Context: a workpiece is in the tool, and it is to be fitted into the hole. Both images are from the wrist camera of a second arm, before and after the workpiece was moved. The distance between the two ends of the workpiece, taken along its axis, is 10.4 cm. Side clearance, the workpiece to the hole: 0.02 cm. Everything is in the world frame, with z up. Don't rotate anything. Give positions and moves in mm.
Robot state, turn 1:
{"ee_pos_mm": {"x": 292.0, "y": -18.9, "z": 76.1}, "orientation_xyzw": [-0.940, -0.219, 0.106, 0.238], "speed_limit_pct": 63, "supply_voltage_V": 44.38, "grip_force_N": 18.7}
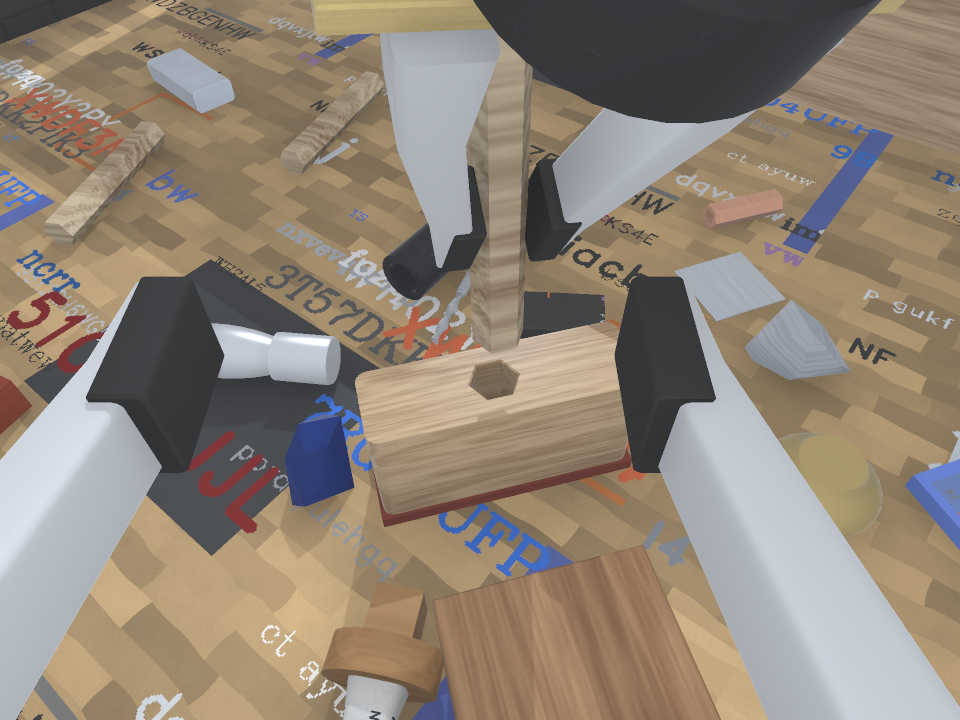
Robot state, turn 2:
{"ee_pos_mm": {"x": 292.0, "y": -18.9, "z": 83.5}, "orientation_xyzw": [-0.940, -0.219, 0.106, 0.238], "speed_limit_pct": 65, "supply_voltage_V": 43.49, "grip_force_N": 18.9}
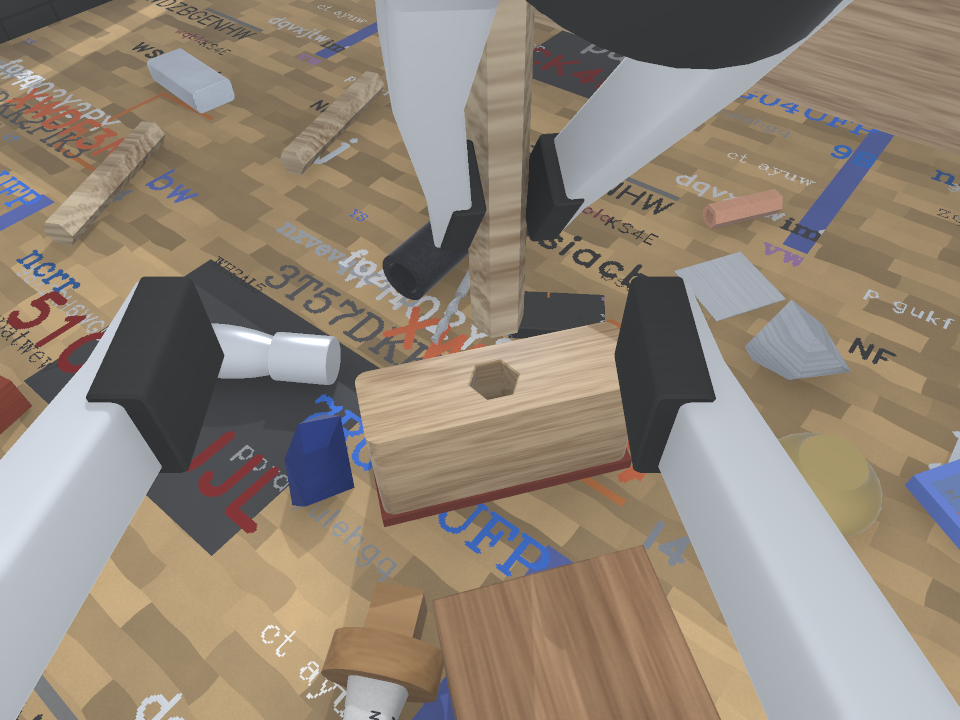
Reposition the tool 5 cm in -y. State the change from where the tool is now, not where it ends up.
{"x": 0.0, "y": -50.0, "z": 0.0}
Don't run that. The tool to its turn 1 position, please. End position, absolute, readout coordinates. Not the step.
{"x": 292.0, "y": -18.9, "z": 76.1}
